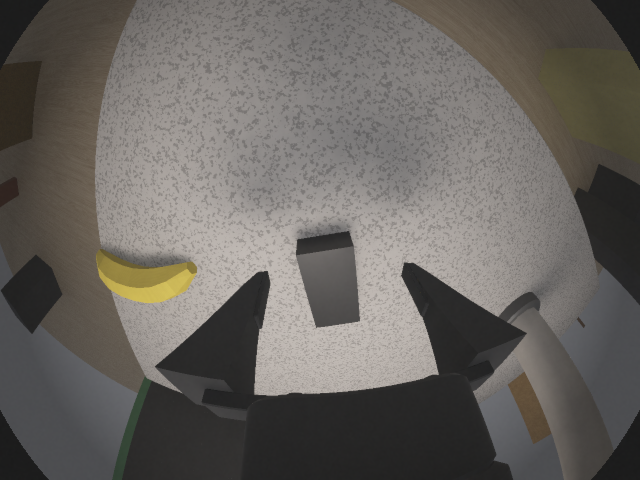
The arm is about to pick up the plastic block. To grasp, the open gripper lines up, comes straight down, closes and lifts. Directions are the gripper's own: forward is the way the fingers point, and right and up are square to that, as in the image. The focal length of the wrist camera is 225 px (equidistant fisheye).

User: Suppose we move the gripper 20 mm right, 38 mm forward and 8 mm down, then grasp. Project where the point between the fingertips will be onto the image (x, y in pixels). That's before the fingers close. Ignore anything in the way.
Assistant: (360, 247)

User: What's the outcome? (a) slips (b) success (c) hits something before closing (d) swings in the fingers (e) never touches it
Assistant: c

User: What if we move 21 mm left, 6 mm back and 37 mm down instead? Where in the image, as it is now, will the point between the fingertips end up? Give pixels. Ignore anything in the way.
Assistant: (303, 329)

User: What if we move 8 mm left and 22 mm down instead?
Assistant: (323, 304)

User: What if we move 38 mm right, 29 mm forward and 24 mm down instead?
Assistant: (385, 271)

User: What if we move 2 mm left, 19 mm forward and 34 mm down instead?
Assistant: (330, 295)
